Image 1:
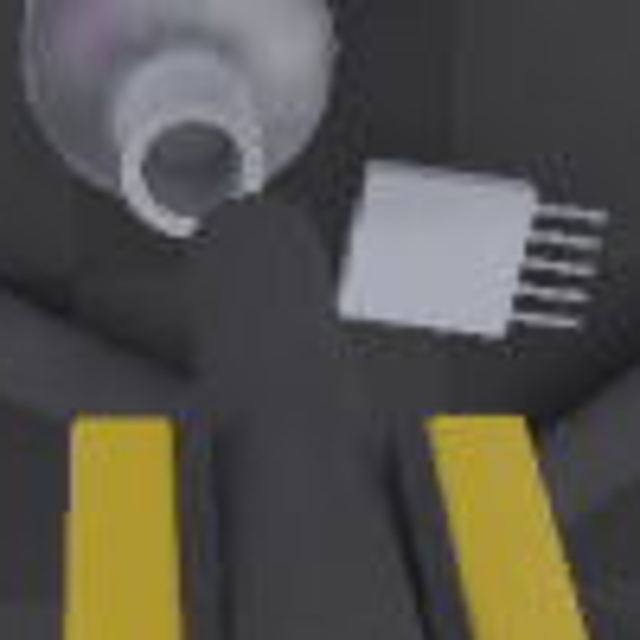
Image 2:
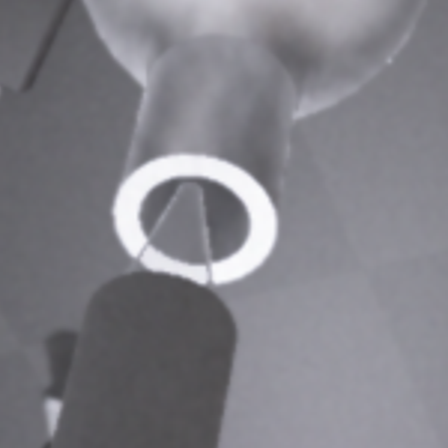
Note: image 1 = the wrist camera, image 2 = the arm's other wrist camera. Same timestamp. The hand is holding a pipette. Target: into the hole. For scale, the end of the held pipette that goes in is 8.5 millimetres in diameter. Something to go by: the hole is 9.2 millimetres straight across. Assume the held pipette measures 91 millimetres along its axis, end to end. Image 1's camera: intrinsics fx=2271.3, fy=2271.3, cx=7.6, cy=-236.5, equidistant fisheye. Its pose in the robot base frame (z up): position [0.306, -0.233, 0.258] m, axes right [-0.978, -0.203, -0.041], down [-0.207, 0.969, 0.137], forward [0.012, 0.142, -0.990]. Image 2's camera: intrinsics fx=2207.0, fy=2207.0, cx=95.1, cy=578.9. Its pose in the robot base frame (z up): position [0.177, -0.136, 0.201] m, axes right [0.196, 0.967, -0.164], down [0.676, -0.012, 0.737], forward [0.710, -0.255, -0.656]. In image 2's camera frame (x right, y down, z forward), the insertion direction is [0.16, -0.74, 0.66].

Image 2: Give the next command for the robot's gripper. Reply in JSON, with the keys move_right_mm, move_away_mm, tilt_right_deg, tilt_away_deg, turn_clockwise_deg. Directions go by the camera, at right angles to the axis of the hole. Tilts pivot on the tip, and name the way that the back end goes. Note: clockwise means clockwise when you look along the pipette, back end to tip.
{"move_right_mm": 0.8, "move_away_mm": 4.5, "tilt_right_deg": 0, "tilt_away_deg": 0, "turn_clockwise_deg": 0}

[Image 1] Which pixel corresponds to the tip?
[241, 194]

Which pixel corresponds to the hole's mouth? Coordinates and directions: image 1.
[192, 169]

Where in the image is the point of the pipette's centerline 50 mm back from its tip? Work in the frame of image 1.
[283, 426]

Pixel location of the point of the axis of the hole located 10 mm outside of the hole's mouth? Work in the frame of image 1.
[197, 205]

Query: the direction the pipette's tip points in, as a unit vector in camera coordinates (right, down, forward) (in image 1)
[0.04, -0.14, 0.99]

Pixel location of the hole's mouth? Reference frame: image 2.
[194, 221]

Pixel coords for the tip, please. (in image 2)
[190, 190]

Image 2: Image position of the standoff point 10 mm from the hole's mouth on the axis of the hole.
[177, 303]

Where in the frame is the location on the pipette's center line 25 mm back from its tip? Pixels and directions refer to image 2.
[142, 411]

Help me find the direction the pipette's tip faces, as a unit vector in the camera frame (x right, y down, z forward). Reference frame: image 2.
[0.16, -0.74, 0.66]

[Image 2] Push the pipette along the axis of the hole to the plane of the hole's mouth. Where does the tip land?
[194, 174]

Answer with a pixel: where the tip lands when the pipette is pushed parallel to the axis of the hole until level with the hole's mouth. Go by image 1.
[240, 187]
